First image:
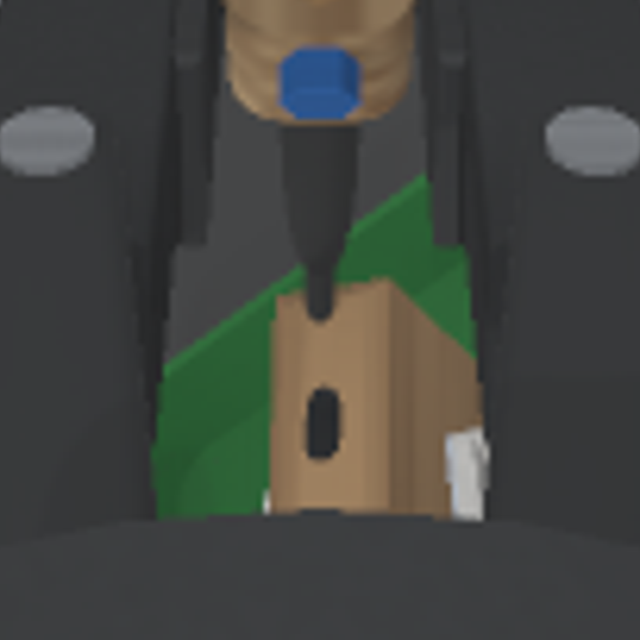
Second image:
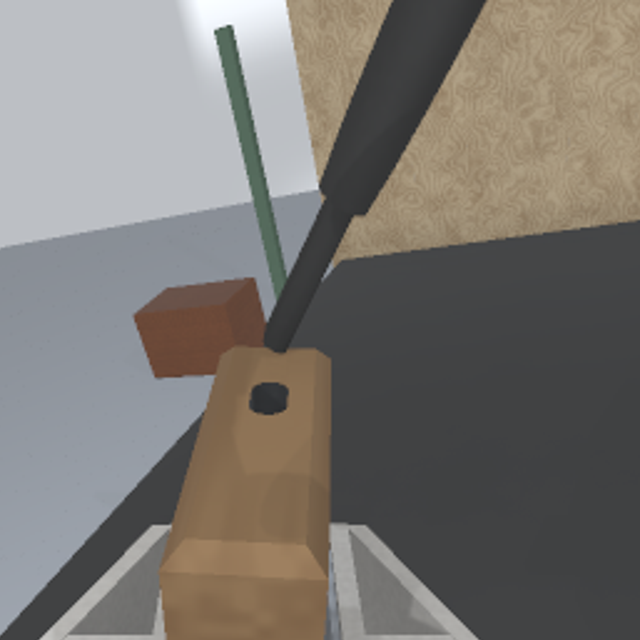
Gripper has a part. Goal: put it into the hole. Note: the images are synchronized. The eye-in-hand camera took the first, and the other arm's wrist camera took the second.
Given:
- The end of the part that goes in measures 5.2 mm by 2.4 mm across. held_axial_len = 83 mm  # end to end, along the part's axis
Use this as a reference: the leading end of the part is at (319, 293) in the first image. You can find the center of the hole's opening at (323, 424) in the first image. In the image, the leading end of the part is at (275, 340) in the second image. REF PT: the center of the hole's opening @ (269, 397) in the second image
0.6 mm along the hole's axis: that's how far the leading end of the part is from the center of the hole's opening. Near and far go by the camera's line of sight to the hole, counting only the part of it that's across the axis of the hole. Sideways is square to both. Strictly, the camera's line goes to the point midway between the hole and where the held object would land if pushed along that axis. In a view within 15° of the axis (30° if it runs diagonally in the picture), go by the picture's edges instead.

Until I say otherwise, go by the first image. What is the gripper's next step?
Swing the part's tail end 15° down in the image and 19° farther from the camera, pivoting on its tip. Move the part 7.7 mm down in the image and 7.0 mm closer to the camera. Then push it straight in.
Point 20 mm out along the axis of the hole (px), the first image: (213, 337)
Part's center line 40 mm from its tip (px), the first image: (319, 78)
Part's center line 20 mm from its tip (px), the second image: (389, 103)
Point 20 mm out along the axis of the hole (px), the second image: (273, 103)
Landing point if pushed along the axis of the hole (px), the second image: (274, 347)
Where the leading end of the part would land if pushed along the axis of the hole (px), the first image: (323, 296)
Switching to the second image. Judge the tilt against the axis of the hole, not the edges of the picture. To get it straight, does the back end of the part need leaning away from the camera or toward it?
Away from the camera
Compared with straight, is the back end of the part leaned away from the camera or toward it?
Toward the camera
